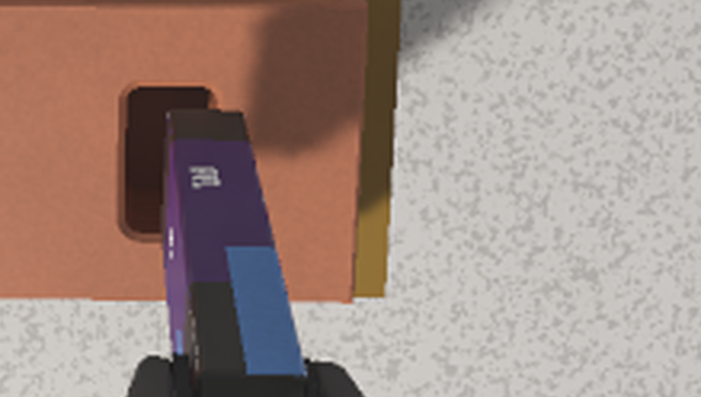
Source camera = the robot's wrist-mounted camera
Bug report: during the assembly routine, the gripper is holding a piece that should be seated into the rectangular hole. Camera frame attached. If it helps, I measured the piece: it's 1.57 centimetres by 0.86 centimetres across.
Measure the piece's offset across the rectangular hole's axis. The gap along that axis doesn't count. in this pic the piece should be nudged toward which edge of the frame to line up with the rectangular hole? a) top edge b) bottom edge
b

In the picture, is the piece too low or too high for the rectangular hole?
It's too high in the picture.

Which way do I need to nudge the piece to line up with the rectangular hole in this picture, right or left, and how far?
Left, 3 mm

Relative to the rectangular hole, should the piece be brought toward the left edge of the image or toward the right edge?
It should be brought toward the left edge.

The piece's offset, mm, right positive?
3 mm

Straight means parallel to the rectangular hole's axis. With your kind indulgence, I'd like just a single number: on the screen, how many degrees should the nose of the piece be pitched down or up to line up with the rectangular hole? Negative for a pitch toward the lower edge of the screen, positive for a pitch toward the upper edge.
-6°

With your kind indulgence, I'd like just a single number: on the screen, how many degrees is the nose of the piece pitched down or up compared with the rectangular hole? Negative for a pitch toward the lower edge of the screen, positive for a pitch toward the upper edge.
+6°
